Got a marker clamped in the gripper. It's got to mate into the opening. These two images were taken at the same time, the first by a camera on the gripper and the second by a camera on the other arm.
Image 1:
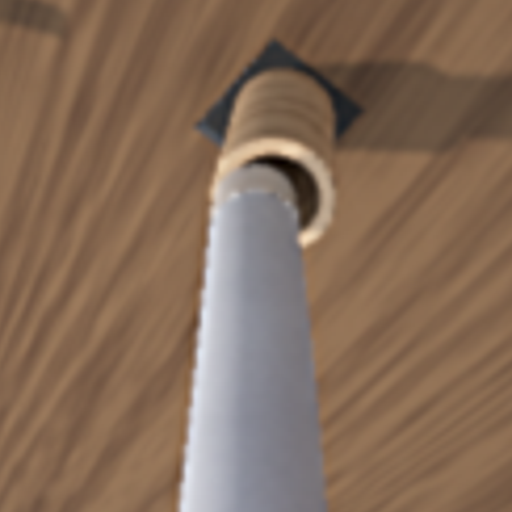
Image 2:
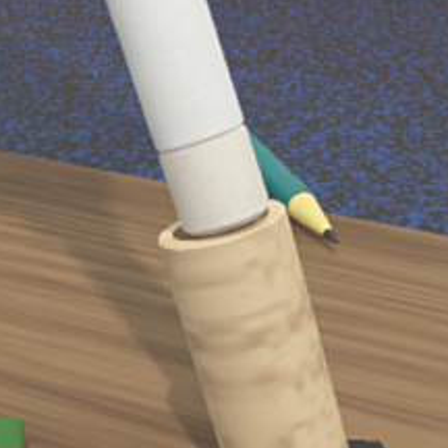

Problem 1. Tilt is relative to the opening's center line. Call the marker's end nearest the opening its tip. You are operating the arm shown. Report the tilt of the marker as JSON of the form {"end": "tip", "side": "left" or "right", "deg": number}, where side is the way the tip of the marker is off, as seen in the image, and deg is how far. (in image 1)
{"end": "tip", "side": "left", "deg": 4}

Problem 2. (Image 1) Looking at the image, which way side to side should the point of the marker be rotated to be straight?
Right

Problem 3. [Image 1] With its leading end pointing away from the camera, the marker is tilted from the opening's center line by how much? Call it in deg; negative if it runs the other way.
2

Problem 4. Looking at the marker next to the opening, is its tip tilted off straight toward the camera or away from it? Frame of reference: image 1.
Its tip is tilted off away from the camera.

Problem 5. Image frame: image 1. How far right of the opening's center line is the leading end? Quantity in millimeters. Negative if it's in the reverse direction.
-3.1

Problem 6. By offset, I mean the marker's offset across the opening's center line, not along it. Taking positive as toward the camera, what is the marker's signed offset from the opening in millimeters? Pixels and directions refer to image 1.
-1.1 mm

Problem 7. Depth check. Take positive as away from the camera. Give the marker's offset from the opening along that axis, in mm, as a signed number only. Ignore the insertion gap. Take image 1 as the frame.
+1.1

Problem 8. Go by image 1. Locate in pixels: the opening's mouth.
(273, 197)

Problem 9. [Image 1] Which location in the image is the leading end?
(254, 201)

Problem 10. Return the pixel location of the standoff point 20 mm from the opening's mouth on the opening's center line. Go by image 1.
(267, 245)

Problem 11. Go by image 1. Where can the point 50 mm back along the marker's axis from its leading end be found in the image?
(255, 338)

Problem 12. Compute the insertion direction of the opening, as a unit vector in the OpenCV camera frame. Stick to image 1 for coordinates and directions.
[0.19, -0.53, 0.83]

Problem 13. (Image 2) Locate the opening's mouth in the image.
(219, 222)

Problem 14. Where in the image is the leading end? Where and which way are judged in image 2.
(227, 221)

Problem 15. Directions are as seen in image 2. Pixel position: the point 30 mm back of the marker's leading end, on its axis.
(168, 38)

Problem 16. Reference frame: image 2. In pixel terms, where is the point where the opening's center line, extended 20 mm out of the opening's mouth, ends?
(186, 103)

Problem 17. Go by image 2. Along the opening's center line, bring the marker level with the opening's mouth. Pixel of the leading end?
(228, 224)

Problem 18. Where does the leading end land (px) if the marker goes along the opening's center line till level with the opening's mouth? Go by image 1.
(255, 200)

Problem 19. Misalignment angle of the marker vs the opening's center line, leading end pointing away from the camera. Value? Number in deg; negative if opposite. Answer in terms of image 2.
-3

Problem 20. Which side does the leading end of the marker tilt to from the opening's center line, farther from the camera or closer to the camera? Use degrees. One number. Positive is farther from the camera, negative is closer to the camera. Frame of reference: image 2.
-3

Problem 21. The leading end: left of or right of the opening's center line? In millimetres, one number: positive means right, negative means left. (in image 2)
1.3

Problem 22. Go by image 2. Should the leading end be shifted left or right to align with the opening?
Left

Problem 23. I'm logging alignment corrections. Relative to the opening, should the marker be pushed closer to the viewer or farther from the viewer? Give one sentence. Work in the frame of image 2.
It should be pushed farther from the viewer.
